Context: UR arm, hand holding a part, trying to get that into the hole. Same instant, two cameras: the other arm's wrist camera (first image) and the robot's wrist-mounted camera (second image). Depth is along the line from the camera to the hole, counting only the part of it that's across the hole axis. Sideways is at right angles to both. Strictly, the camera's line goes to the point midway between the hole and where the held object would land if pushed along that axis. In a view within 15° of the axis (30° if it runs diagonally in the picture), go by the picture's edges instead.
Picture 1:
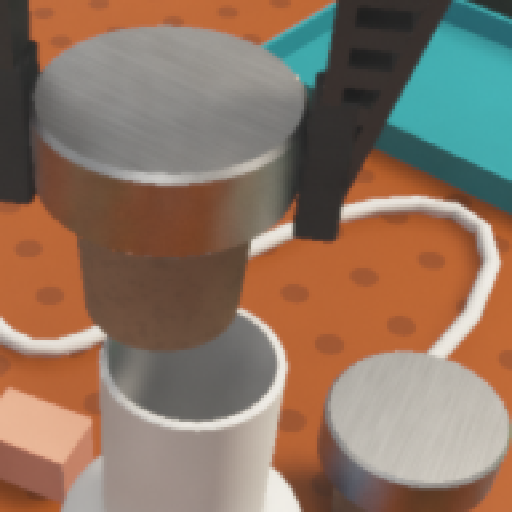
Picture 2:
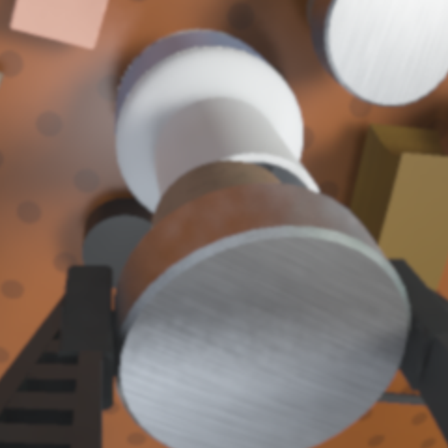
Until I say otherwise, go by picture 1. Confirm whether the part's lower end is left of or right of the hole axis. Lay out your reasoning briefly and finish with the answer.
Leading end at (161, 297), hole at (192, 359)
Gap along the axis ≈ 9.6 mm
Pushed straight in, it lands at (160, 333)
Its miss has a component of 33.4 px left
Scale that way ≈ 5.07 px/mm
Offset = 33.4 / 5.07 = 6.6 mm
Final answer: left
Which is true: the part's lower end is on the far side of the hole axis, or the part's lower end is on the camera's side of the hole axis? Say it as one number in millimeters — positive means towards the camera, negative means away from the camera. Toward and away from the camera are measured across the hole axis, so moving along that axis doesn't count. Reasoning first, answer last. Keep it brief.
Picture 1: leading end at (161, 297), hole at (192, 359)
Picture 2: leading end at (224, 227), hole at (247, 230)
Let g be the gap along the axis, d the offset away from picture 1's camera, and s the offset to the right in picture 1
s ≈ -6.6 mm
In picture 1 it looks 11.5 mm out along the axis: 0.71 g + 0.7 d + 0.02 s = 11.5
In picture 2 it looks -2.3 mm out along the axis: 0.51 g - 0.82 d + 0.26 s = -2.3
Solving: g = 9.7 mm, d = 6.8 mm
Final answer: -6.8
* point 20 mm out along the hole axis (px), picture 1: (198, 280)
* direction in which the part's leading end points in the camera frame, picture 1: [-0.01, 0.63, 0.78]
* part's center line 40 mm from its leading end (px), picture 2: (265, 352)
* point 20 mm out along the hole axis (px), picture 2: (266, 278)
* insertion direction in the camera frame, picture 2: [0.00, -0.38, 0.92]
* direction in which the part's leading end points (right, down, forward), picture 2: [0.00, -0.38, 0.92]
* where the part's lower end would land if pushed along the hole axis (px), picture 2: (216, 206)
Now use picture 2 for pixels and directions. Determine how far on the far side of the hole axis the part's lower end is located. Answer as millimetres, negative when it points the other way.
-8.3
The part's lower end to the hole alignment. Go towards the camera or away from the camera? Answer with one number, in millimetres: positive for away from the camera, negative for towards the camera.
8.3
